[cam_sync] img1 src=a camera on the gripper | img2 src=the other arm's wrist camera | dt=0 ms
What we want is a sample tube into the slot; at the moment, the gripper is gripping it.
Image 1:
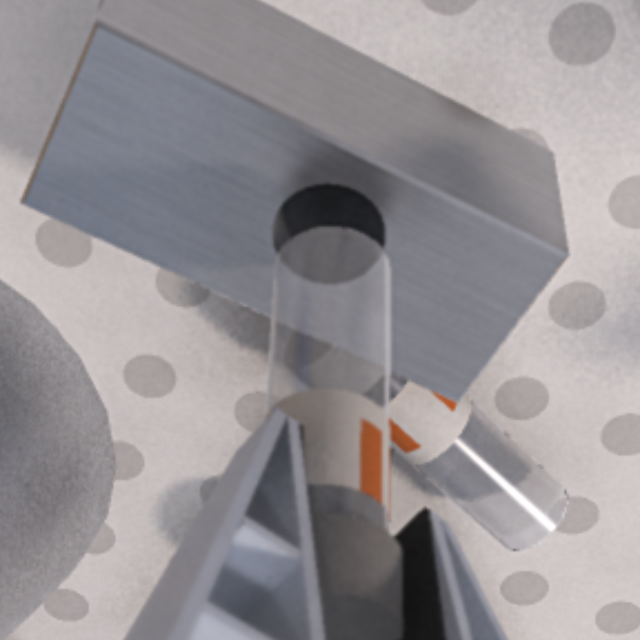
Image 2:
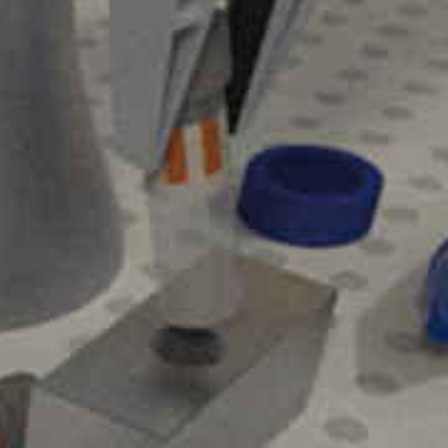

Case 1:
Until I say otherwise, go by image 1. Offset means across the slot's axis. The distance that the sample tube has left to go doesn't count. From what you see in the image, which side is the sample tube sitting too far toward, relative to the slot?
The right
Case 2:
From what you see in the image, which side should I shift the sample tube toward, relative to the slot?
The left
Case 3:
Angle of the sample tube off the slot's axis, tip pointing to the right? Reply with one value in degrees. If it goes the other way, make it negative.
-2.3
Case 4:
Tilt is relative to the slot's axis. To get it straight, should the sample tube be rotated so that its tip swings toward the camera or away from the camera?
Away from the camera
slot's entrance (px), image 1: (328, 235)
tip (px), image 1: (332, 263)
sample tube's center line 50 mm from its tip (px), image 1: (322, 573)
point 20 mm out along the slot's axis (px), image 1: (321, 312)
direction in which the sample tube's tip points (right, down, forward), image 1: [0.04, -0.83, 0.56]
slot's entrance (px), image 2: (188, 345)
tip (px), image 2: (201, 309)
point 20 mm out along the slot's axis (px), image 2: (206, 259)
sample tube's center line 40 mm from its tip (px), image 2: (181, 123)
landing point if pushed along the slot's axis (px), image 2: (193, 348)
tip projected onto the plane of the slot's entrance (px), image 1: (335, 229)
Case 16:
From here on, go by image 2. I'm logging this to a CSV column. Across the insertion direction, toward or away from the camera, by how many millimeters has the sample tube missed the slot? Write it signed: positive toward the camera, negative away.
1
